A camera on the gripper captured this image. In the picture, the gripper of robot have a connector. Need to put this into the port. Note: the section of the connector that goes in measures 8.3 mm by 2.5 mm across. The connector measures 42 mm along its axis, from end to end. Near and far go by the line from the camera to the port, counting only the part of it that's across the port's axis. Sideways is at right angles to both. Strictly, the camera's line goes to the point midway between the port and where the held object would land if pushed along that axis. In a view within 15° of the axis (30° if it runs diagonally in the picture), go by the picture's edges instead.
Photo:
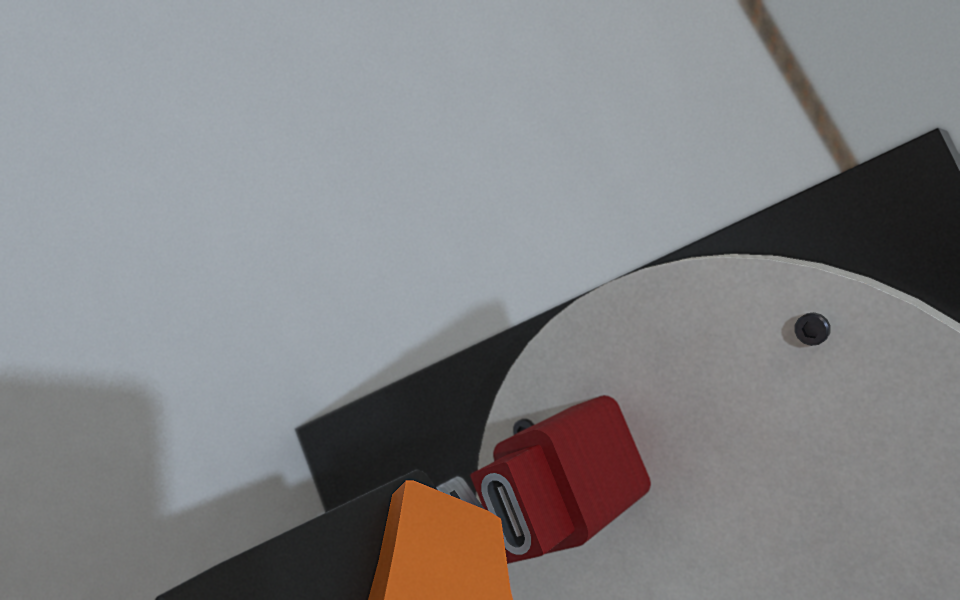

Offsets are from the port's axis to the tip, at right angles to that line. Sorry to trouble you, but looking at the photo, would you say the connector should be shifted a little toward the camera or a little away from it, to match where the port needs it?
toward
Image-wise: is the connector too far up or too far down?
Too far up
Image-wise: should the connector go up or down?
Down
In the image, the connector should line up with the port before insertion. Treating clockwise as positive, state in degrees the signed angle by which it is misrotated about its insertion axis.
-19°
